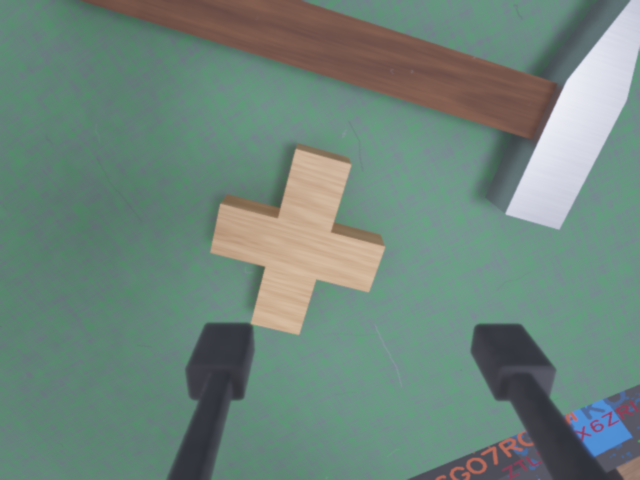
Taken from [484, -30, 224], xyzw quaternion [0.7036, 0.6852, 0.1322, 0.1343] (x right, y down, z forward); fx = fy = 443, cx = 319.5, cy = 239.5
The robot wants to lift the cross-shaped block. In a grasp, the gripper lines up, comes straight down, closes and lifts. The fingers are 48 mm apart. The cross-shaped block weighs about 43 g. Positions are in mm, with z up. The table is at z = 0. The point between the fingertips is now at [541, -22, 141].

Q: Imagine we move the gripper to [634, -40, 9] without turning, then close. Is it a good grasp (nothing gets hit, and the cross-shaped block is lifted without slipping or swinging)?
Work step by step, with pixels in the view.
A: Open fingertips: [268, 342] and [351, 343]
Their height above the table: 9 mm
Way in: clear.
Between the pads: nothing. They close 8 mm to the side of it.
Answer: No
